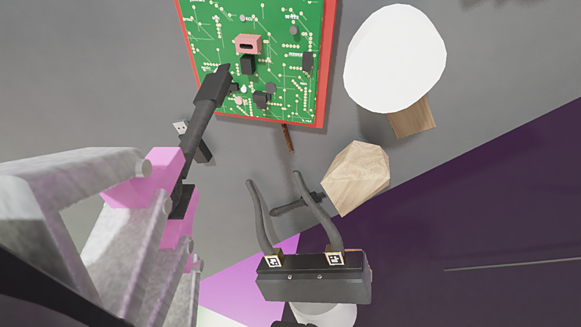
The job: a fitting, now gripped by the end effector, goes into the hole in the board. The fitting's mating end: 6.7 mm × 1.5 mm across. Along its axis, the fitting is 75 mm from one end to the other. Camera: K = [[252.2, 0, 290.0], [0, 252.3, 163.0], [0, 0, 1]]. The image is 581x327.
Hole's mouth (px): (246, 46)
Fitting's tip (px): (224, 65)
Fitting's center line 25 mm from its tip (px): (206, 105)
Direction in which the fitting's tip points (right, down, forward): [0.19, -0.87, 0.46]
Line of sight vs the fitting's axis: 47°
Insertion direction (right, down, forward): [0.22, -0.68, 0.70]
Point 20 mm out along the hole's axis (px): (232, 60)
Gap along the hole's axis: 26 mm
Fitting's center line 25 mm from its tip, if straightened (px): (200, 90)
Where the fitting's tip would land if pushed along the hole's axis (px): (243, 45)
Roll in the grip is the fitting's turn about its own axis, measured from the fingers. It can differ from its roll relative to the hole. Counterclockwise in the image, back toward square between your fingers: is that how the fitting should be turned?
No
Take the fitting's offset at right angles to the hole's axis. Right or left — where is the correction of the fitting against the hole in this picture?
Right
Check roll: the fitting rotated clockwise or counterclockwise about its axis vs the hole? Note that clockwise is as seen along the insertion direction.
Counterclockwise
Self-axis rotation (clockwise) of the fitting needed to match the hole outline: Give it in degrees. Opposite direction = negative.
17
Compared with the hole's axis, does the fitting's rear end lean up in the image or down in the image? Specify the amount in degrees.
Down, 18°
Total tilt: 18°
